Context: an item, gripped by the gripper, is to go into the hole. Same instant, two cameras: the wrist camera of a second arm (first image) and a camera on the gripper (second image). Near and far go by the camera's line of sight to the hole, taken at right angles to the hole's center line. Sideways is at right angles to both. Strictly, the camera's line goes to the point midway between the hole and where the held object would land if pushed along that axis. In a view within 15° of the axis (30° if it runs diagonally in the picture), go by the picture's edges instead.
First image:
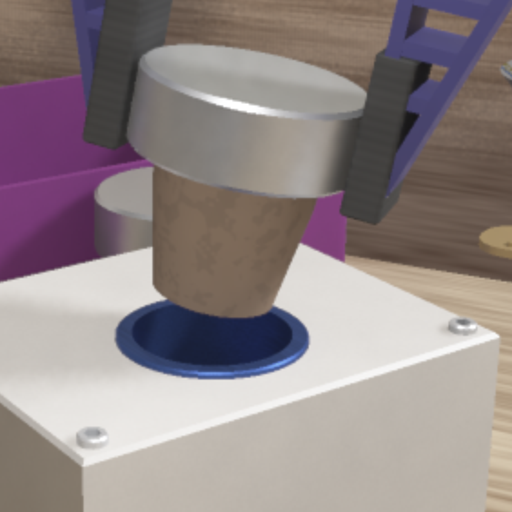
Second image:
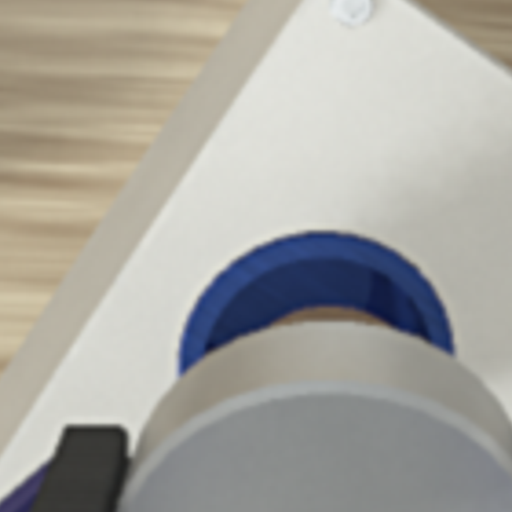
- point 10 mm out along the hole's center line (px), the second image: [330, 395]
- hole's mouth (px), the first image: [211, 331]
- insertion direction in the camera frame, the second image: [-0.16, -0.22, 0.96]
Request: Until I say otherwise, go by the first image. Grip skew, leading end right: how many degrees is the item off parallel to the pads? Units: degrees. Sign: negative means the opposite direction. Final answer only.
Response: 0
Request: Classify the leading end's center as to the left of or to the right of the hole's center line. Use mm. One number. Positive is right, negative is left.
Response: 0
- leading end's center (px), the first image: [212, 291]
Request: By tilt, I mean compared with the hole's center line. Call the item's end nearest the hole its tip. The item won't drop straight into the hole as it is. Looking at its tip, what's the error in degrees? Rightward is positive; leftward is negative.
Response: -10°
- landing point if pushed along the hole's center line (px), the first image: [211, 331]
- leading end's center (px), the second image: [329, 392]
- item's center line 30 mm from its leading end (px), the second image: [329, 505]
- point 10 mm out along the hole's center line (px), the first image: [212, 287]
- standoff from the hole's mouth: 9 mm
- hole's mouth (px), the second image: [318, 369]
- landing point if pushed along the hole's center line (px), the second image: [318, 369]
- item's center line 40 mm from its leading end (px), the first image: [251, 106]
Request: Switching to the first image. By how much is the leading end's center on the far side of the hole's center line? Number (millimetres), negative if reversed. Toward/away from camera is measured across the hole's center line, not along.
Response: 0
